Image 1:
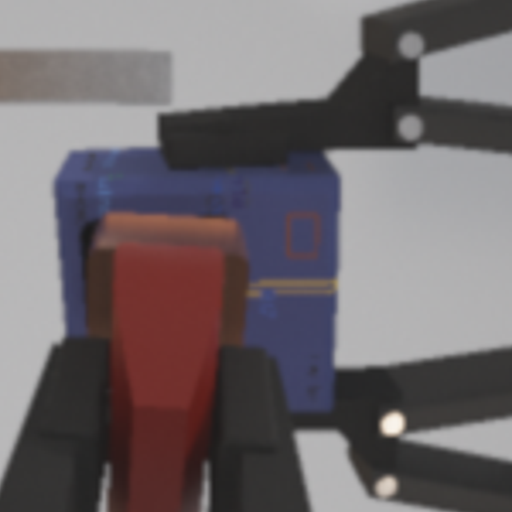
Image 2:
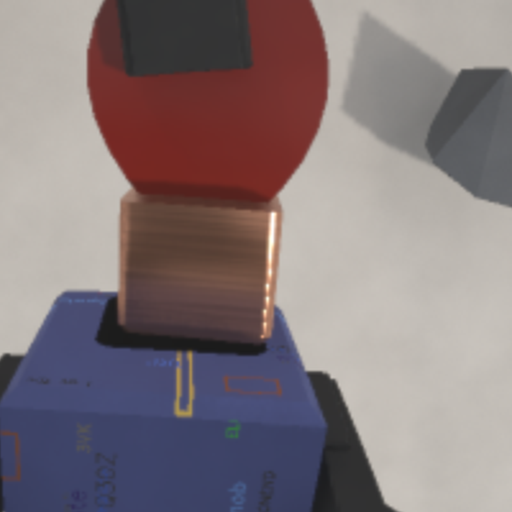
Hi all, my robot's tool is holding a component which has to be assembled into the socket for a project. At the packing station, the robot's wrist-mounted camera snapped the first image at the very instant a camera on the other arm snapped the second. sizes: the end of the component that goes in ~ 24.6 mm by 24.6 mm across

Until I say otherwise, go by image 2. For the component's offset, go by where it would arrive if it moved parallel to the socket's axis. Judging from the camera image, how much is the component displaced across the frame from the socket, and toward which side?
2.8 mm toward the right
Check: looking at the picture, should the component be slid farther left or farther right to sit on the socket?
Farther left
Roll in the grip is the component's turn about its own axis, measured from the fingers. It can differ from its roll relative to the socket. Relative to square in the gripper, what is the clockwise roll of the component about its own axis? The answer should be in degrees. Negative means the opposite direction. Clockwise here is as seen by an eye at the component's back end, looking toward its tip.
0
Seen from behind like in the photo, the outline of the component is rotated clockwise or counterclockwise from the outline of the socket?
clockwise
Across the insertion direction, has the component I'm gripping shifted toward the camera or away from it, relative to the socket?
It has shifted toward the camera.
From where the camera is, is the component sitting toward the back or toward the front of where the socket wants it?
front
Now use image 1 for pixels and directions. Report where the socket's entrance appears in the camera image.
(161, 292)
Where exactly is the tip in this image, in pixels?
(168, 281)
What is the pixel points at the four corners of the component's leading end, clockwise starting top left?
(103, 214), (239, 221), (229, 346), (100, 338)
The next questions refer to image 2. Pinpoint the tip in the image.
(197, 314)
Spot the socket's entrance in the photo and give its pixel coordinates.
(181, 322)
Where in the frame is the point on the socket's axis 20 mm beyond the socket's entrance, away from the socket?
(187, 209)
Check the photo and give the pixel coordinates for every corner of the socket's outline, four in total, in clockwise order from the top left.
(109, 294), (253, 302), (269, 357), (92, 346)
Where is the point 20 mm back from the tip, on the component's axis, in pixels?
(204, 200)
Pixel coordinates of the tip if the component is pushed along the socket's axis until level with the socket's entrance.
(197, 325)
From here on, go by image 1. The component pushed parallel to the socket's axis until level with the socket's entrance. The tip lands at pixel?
(168, 277)
